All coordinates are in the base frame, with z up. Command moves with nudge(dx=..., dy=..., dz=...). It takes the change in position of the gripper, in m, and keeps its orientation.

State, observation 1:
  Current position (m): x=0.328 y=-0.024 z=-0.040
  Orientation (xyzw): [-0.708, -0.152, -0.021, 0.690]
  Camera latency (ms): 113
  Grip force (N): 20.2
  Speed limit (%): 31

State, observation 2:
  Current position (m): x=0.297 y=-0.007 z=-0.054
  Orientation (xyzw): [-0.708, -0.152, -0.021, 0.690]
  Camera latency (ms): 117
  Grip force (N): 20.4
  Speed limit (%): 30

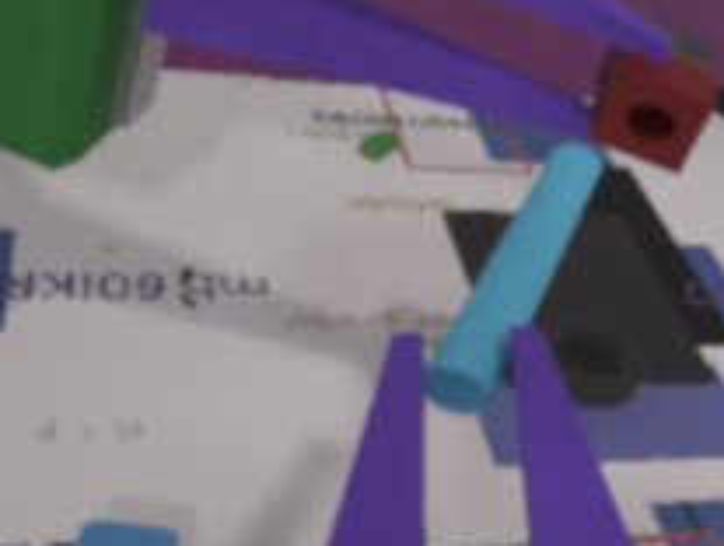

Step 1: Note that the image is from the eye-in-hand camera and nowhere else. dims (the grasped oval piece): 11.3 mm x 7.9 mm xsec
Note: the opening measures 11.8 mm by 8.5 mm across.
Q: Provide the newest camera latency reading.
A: 117 ms
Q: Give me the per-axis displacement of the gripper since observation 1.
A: x=-0.031 y=0.017 z=-0.014
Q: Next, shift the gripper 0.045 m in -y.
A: nudge(dx=0.000, dy=-0.045, dz=0.000)
